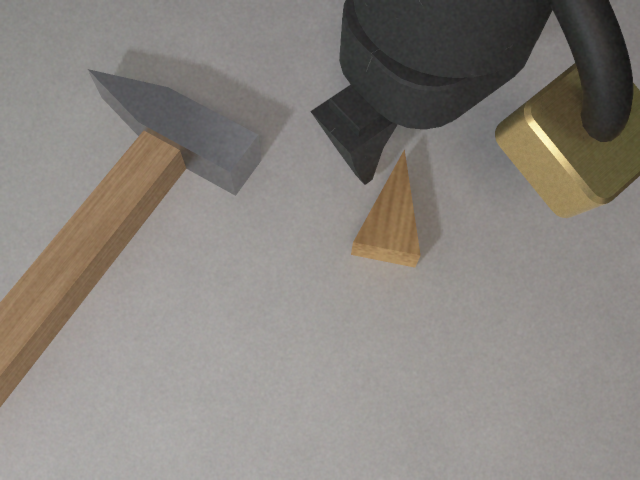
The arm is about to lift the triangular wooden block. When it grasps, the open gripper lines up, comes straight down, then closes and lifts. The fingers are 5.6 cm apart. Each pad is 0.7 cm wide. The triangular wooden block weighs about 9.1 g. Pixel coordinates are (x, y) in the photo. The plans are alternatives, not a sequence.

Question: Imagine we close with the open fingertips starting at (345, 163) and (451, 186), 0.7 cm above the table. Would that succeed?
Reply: Yes

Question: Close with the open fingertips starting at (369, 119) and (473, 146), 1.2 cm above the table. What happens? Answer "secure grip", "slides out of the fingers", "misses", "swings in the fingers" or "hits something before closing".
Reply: misses

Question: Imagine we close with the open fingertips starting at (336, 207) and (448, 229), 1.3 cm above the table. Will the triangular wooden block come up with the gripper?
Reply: Yes

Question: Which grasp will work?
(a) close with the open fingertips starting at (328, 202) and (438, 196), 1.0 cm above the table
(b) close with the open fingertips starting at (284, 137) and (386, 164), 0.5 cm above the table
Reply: (a)

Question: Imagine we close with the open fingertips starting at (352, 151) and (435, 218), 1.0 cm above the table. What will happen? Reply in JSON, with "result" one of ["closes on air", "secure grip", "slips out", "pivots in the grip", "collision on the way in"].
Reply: {"result": "secure grip"}

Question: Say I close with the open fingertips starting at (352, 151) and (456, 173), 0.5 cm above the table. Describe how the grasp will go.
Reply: It's held firmly, and lifts cleanly.

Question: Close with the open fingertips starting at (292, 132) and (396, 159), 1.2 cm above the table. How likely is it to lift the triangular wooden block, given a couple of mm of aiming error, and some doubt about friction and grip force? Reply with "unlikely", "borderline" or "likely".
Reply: unlikely

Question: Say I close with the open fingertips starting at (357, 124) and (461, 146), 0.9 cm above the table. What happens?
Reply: The fingers miss it, and close on air.

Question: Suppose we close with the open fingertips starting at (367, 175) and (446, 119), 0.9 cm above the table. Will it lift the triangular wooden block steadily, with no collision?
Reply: No.
